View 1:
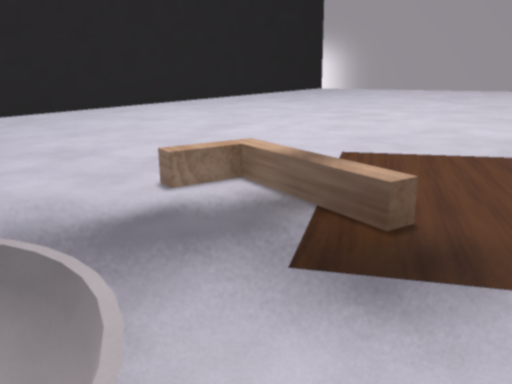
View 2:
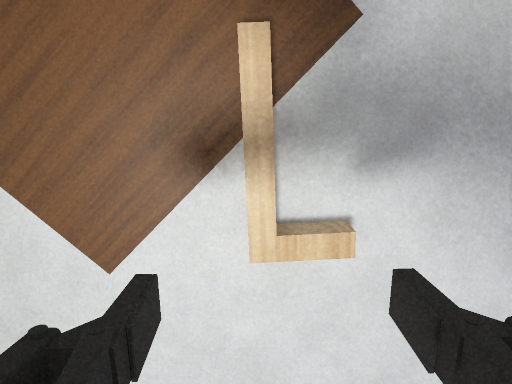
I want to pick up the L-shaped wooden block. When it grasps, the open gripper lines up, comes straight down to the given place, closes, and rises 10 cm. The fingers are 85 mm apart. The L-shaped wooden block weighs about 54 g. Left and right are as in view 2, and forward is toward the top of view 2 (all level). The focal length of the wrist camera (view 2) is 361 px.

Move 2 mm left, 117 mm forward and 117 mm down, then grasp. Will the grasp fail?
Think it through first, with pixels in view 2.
Open fingertips: [188, 17] and [329, 17]
Their height above the table: 11 mm
Way in: clear.
The fingers overlap it by 12 mm from their tips.
Width at the pads: 18 mm
Once gripped, the pads press on it head-on.
Weight: about 54 g
Center of mass: [273, 174], 92 mm horizontally from the middle of where it's gripped
The pads can hold that.
Answer: No.

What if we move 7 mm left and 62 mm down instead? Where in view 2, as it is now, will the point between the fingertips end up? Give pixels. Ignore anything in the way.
[253, 233]

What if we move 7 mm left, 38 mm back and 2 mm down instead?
[257, 378]

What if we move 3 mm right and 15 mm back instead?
[283, 328]

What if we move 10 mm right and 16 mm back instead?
[300, 332]

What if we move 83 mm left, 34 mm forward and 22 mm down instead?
[64, 192]

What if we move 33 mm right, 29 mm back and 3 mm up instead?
[360, 364]

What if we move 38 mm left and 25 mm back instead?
[175, 354]
